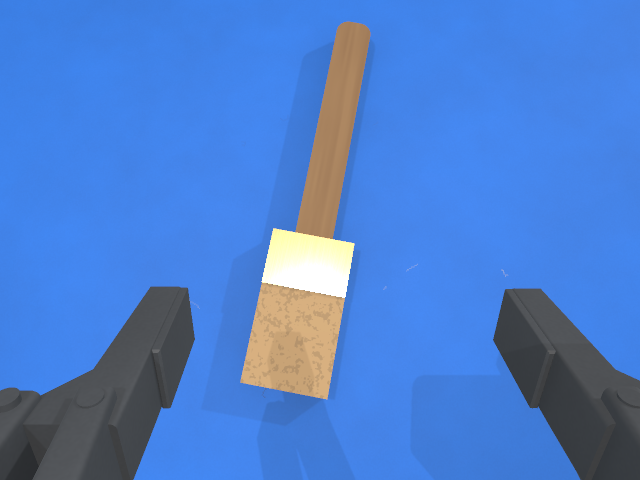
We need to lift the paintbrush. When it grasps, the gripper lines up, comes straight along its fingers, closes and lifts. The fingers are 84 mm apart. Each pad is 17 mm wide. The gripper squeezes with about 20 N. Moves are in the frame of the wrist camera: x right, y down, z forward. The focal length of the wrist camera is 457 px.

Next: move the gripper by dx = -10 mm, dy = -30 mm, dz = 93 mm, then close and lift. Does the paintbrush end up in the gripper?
Yes

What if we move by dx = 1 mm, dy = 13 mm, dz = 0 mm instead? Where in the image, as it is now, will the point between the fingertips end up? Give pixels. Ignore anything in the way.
(349, 362)

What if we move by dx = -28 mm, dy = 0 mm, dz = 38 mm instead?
(260, 296)
